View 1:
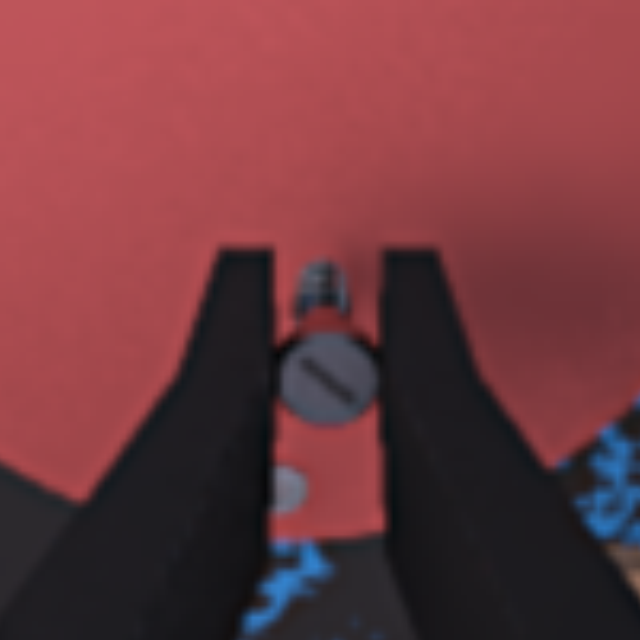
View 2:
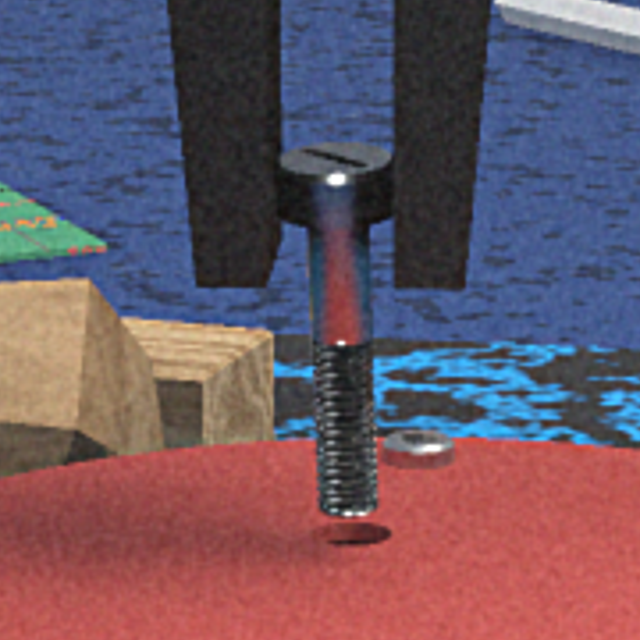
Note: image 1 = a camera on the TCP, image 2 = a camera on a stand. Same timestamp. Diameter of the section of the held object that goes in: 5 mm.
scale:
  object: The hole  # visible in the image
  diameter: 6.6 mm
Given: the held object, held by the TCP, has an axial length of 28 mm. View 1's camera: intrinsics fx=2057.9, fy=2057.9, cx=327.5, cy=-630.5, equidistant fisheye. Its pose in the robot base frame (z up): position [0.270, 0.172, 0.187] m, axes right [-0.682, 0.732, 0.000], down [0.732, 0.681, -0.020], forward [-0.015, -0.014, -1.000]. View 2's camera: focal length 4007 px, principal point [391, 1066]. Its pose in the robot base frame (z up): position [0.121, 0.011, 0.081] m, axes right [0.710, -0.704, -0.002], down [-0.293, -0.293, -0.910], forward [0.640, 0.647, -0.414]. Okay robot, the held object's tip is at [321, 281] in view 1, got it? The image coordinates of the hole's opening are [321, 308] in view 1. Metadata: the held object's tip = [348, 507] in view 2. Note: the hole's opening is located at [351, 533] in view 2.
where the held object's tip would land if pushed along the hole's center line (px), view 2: [348, 551]
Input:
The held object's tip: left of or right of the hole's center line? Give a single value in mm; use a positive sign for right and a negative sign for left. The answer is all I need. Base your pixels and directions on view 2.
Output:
-0.3
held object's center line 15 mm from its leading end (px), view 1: [325, 331]
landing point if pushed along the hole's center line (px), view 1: [321, 267]
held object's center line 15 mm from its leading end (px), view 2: [341, 326]
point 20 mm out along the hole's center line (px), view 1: [321, 393]
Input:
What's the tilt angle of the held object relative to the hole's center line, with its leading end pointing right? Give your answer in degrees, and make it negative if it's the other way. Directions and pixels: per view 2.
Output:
1.6
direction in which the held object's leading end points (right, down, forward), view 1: [-0.02, 0.11, 0.99]
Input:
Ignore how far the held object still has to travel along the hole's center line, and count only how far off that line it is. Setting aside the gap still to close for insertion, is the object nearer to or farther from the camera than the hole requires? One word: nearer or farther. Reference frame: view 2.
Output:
nearer
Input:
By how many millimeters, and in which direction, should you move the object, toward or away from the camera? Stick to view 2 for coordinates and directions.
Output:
4.8 mm away from the camera
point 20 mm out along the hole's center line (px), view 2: [350, 288]
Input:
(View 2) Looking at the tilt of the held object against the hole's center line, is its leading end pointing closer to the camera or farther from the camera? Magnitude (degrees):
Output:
5.1 degrees farther
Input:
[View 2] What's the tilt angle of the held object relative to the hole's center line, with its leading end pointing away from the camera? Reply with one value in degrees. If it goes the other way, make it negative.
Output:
5.1
